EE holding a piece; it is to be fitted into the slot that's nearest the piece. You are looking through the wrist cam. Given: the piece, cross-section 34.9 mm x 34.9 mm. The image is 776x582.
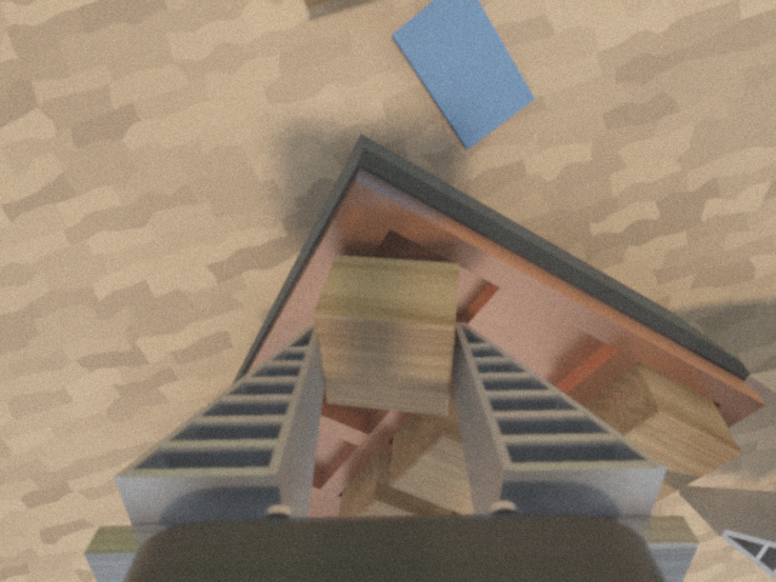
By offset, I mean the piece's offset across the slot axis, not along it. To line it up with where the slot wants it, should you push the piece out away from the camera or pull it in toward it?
Push out
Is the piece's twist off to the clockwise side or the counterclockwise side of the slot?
counterclockwise
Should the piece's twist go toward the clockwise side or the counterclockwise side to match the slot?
clockwise
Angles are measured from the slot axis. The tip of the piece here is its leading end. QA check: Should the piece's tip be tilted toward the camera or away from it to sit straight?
The tip should be tilted 3° away from the camera.
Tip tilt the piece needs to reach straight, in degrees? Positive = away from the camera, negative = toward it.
+3°
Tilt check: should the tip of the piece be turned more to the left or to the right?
left
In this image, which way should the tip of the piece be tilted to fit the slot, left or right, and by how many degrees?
Left, 4 degrees
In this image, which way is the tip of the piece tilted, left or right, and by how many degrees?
Right, 4 degrees
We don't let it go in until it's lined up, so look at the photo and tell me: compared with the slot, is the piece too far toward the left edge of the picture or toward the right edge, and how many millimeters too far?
Toward the left edge, 5 mm
